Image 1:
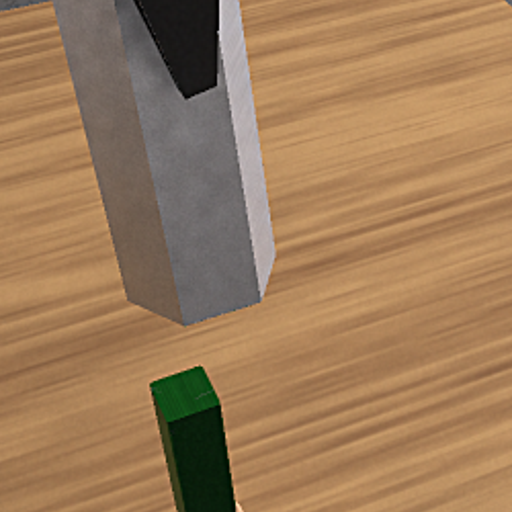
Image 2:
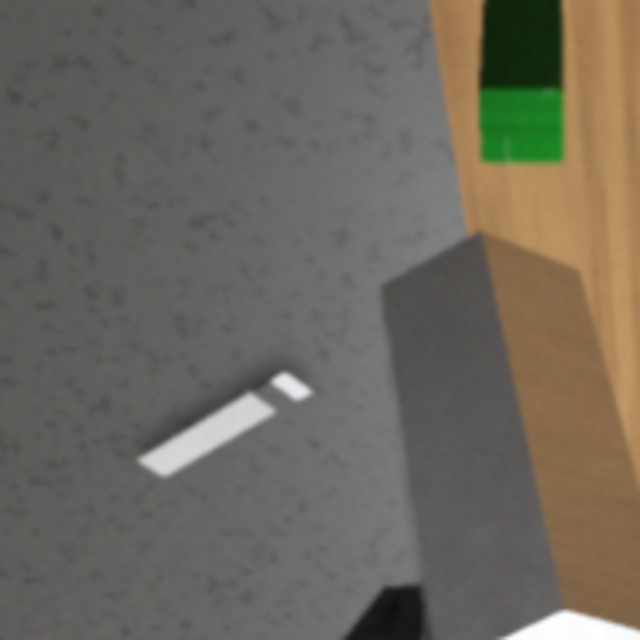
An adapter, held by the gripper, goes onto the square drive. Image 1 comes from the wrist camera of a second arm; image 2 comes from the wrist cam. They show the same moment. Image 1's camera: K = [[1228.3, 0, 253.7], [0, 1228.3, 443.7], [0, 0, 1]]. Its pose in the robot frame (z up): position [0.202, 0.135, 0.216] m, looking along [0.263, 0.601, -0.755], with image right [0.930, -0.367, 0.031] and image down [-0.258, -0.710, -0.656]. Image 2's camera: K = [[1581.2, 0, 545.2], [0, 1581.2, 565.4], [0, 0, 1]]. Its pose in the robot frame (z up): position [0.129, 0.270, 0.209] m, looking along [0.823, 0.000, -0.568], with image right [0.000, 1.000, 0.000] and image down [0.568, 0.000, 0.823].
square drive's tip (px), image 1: (184, 393)
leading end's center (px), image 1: (202, 279)
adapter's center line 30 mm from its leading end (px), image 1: (165, 91)
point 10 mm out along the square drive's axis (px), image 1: (177, 352)
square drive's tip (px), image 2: (521, 127)
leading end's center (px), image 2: (480, 320)
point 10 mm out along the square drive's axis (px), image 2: (520, 180)
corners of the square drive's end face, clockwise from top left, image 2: (477, 89), (564, 89), (563, 163), (480, 163)
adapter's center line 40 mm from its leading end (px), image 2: (542, 619)
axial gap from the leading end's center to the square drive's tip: 27 mm
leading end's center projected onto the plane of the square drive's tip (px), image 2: (487, 164)
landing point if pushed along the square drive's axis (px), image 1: (220, 400)
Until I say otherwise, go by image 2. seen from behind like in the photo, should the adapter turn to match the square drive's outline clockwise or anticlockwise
anticlockwise
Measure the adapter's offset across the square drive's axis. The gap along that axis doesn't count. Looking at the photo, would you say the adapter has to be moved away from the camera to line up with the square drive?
No
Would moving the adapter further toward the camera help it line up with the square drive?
Yes
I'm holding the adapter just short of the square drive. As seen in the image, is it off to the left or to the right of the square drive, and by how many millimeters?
To the left, 4 mm
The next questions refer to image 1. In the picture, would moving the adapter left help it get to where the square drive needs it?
Yes
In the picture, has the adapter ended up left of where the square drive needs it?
No
